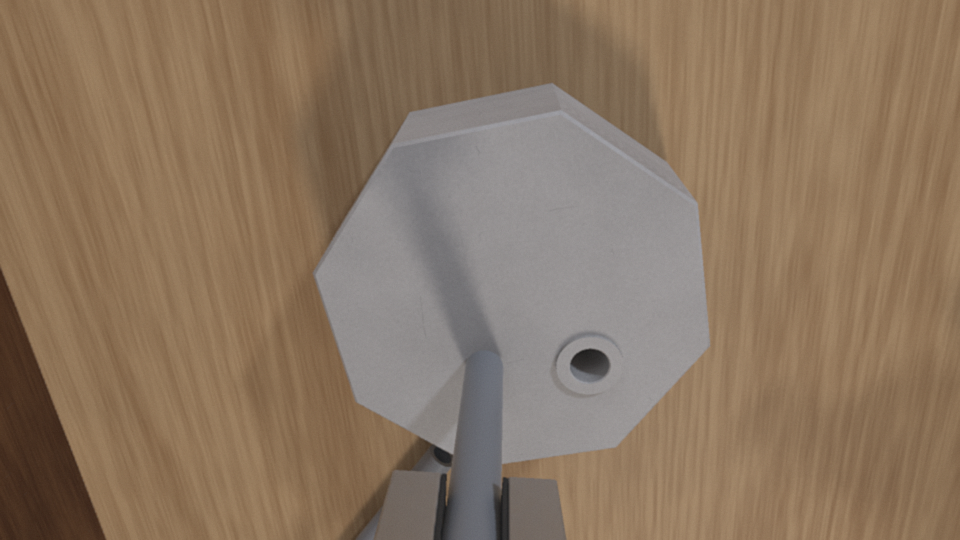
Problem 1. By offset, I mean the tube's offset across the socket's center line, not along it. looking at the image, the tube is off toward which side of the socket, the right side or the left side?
the left side

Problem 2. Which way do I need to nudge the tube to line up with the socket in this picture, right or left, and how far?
Right, 26 mm

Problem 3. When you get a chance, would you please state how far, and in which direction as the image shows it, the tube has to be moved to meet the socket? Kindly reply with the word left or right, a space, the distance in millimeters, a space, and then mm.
right 26 mm

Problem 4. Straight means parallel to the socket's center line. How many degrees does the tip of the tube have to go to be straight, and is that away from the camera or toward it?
7°, toward the camera

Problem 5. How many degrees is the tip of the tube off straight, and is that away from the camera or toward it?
7°, away from the camera
